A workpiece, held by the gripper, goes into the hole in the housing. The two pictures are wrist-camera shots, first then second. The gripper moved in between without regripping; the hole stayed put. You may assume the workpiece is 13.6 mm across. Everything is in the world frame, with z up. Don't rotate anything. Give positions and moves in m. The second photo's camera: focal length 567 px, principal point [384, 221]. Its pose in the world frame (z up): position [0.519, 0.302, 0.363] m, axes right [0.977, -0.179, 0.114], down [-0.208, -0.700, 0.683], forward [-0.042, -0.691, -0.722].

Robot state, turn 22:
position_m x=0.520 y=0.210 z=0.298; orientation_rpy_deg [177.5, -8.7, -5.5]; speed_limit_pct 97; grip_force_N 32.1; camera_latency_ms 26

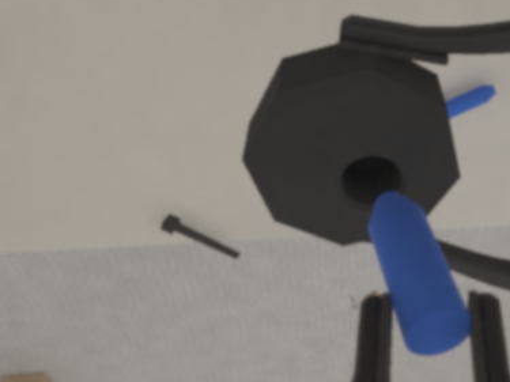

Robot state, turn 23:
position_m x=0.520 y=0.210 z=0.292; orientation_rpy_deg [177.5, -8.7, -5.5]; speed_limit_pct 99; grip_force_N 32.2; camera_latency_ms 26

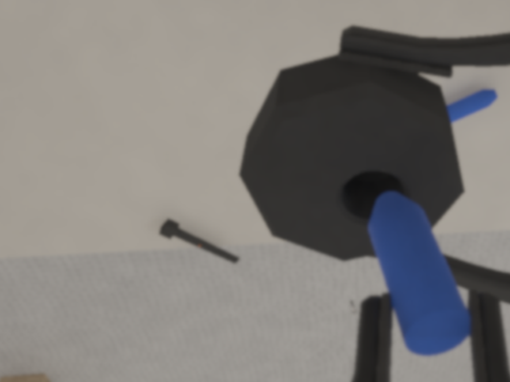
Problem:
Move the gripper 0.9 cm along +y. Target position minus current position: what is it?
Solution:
x=0.000 y=0.009 z=0.000
